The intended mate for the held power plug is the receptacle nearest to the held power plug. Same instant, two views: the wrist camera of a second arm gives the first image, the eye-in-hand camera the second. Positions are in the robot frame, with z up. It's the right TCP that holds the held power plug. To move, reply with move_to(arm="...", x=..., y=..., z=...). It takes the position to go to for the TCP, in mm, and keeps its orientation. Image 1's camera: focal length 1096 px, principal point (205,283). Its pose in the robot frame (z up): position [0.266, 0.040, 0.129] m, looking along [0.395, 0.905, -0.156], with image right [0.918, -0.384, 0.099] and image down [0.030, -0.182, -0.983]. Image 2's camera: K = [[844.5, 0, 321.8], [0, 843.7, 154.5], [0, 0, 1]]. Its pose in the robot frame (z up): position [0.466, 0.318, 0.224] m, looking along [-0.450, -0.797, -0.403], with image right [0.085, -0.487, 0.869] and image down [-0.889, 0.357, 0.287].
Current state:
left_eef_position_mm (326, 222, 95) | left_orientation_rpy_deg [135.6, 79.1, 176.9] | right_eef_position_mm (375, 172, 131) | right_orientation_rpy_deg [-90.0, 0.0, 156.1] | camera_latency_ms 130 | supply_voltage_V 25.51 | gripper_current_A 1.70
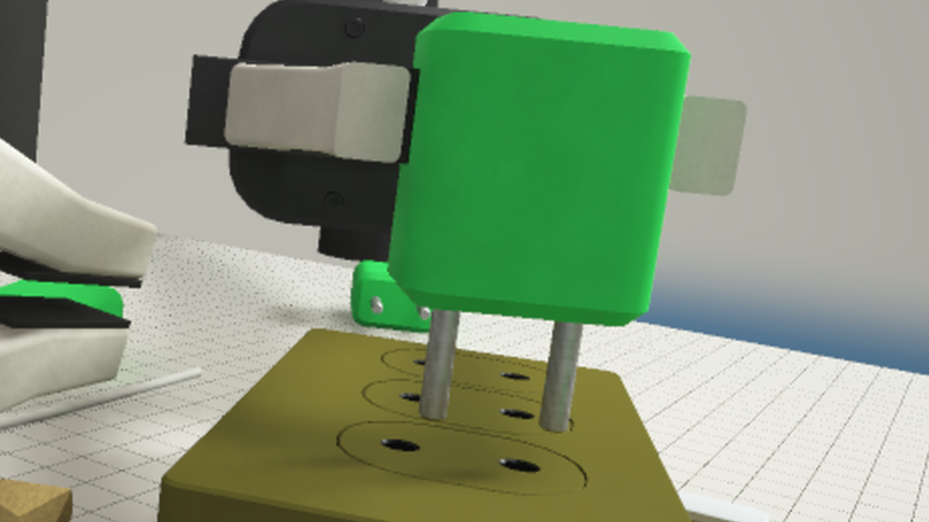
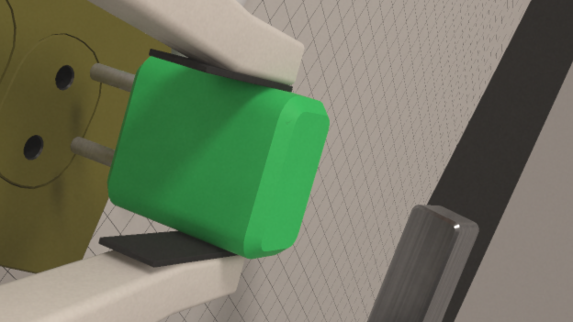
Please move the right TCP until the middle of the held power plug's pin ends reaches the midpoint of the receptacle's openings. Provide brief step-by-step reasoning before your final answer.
Now at (375, 172, 131)
Move by (-1, 5, -7)
x: 375 - 1 = 374
y: 172 + 5 = 177
z: 131 - 7 = 124
Answer: move_to(arm="right", x=374, y=177, z=124)
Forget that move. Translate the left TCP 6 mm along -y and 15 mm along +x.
move_to(arm="left", x=341, y=216, z=95)
